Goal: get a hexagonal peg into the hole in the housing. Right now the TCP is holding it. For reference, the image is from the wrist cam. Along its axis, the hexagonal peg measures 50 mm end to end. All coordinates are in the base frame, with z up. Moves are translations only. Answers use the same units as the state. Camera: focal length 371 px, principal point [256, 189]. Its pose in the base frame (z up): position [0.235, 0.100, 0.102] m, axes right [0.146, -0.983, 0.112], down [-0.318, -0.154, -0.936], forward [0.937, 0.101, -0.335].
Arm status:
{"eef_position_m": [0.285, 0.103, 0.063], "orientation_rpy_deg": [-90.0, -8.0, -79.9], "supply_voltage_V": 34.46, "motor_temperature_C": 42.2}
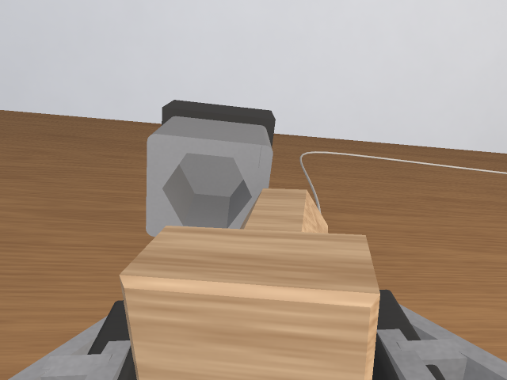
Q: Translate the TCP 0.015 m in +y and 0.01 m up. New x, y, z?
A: [0.285, 0.118, 0.073]
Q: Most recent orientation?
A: [-90.0, -8.0, -79.9]
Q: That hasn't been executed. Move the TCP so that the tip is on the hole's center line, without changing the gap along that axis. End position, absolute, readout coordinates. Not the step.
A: [0.282, 0.122, 0.067]
